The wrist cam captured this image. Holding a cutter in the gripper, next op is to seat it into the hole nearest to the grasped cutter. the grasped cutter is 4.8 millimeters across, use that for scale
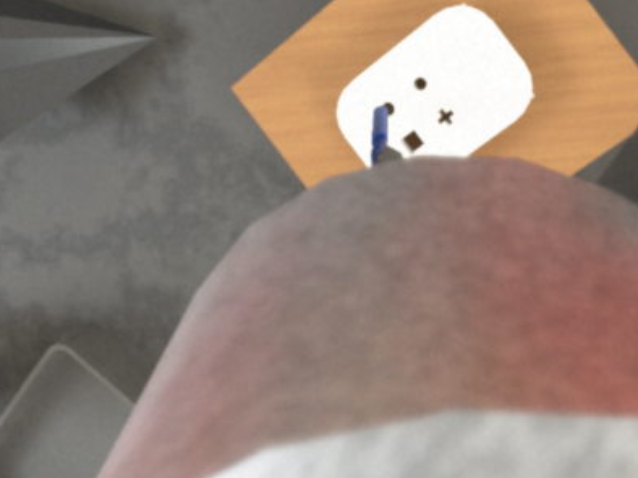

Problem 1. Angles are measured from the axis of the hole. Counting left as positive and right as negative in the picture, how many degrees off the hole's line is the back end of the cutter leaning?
-10°
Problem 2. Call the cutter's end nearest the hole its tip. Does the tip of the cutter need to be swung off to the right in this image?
Yes.
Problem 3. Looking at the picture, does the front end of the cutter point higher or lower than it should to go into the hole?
higher
